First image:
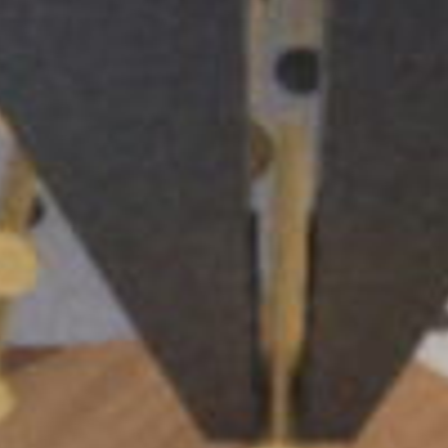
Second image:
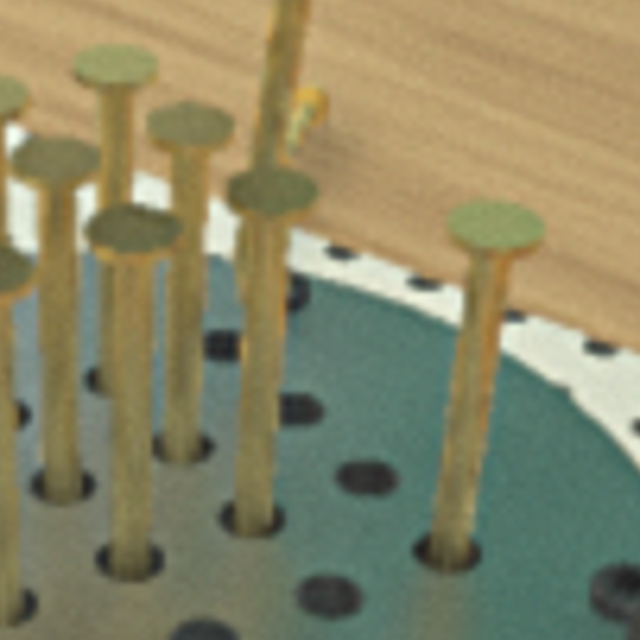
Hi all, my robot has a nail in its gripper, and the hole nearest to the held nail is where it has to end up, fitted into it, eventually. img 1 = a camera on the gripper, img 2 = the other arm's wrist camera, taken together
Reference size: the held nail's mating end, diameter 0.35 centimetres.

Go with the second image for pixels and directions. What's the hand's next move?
Swing the nail's rear end 5.7° left, pivoting on its tip. Move the nail 1.4 mm left. Then push it straight in.
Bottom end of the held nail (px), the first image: (292,108)
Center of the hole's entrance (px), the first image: (302,71)
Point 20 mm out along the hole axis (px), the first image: (302,175)
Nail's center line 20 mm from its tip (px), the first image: (286,235)
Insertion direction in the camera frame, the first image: [0.01, -0.71, 0.70]
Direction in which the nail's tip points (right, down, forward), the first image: [0.03, -0.78, 0.63]
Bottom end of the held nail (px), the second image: (241,303)
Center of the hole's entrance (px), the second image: (225,346)
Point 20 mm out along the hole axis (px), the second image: (233,162)
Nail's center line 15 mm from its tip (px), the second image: (264,164)
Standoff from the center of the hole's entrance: 5.6 mm
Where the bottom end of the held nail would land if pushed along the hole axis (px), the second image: (239,352)
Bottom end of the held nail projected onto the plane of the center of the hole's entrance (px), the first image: (292,81)
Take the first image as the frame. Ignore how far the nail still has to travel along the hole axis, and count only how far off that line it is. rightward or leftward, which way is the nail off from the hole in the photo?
leftward
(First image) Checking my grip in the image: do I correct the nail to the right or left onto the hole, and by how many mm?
Right, 1.1 mm
